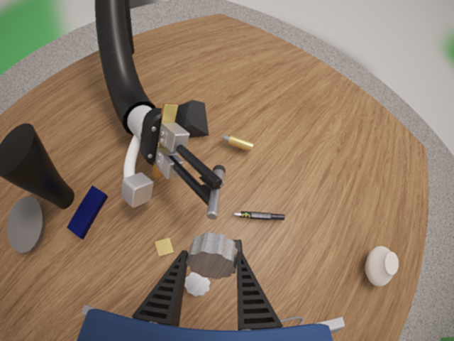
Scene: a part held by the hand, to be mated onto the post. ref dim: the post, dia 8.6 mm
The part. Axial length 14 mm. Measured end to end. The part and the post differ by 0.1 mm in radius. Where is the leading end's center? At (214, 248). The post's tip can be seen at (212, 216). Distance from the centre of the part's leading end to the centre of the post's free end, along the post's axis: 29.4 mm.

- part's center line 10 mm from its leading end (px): (211, 260)
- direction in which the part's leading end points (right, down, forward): [0.07, -0.46, 0.88]
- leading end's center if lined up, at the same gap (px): (207, 247)
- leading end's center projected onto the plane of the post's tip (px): (217, 217)
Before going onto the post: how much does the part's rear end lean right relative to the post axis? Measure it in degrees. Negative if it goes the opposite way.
-3
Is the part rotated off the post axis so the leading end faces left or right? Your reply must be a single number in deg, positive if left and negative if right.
-3
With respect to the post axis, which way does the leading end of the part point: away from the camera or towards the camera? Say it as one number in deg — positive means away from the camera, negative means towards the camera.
0
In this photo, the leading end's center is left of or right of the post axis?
right
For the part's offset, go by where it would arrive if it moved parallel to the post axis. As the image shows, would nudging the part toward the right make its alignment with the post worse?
Yes
